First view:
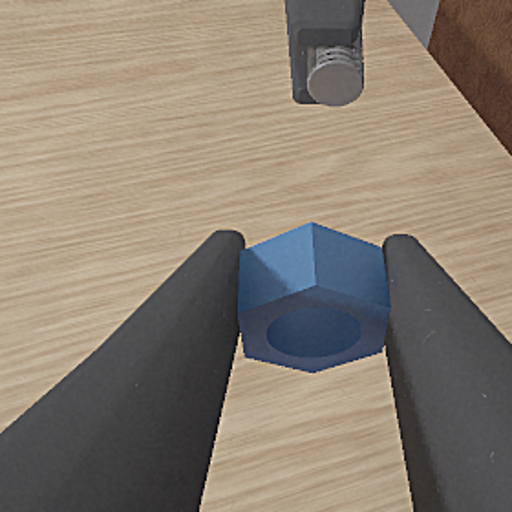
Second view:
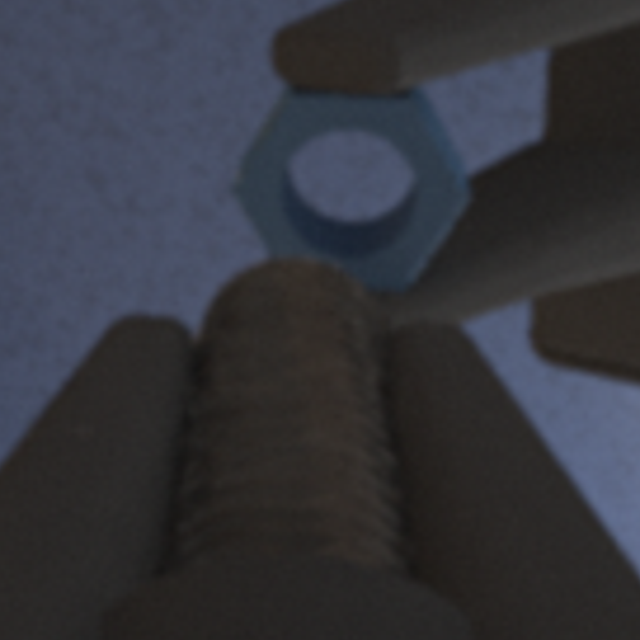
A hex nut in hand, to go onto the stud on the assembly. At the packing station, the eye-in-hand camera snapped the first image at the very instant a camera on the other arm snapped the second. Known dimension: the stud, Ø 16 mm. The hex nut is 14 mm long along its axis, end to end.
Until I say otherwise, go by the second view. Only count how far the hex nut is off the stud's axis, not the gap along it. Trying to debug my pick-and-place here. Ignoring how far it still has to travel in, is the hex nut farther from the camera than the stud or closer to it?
Farther
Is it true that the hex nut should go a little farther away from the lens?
No
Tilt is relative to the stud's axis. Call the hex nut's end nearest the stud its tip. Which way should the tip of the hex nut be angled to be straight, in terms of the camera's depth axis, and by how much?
Toward the camera, 3.9°
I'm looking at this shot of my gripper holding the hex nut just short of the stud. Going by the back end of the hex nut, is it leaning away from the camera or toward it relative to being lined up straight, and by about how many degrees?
Toward the camera, 3.9°
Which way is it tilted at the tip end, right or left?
left
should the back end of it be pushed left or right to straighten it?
left
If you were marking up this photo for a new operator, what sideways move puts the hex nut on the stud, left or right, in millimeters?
Left, 6.2 mm
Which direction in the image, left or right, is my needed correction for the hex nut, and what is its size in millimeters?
Left, 6.2 mm
